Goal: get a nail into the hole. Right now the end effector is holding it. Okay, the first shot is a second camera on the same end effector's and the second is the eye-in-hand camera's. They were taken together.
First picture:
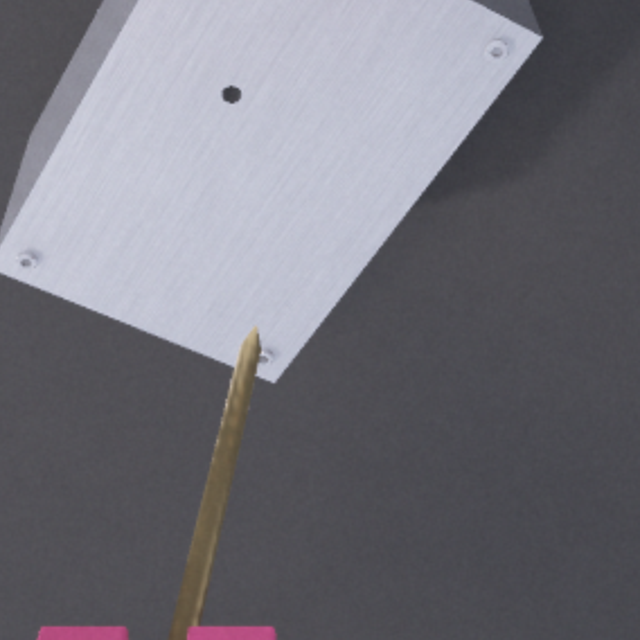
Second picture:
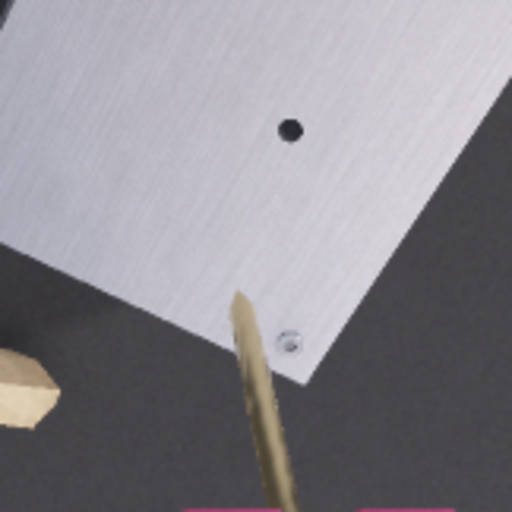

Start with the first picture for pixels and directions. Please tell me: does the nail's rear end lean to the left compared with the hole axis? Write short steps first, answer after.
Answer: Tip at [255, 326]
30 mm back along its center line: [213, 508]
If it were straight, that would be at [251, 511]
The difference has a component of 38.4 px to the left
At about 8.84 px/mm, that's 38.4 / 8.84 = 4.3 mm
Its rear end leans asin(4.3 / 30) = 8° that way, so its tip points to the right
=> Yes

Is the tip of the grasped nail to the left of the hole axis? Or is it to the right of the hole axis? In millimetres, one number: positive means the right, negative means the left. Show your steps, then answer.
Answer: Tip at [255, 326], hole at [231, 94]
Gap along the axis ≈ 51.1 mm
Pushed straight in, it lands at [260, 118]
Its miss has a component of 30.3 px to the right
Scale that way ≈ 5.89 px/mm
Offset = 30.3 / 5.89 = 5.1 mm
=> 5.1

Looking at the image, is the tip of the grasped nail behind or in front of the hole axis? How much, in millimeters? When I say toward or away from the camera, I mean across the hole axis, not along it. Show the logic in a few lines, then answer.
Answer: The first picture: tip at [255, 326], hole at [231, 94]
The second picture: tip at [237, 291], hole at [290, 130]
Let g be the gap along the axis, d the offset away from the first picture's camera, and s the offset to the right in the first picture
s ≈ 5.1 mm
In the first picture it looks 30.9 mm out along the axis: 0.53 g + 0.85 d - 0.02 s = 30.9
In the second picture it looks 17.2 mm out along the axis: 0.42 g - 0.91 d - 0.01 s = 17.2
Solving: g = 51.1 mm, d = 4.6 mm
=> Behind, 4.6 mm
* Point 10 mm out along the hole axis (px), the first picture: [229, 127]
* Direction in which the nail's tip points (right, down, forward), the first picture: [0.14, -0.52, 0.84]
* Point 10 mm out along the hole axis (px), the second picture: [289, 163]
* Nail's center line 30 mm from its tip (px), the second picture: [271, 449]
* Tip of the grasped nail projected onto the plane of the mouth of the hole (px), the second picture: [253, 97]
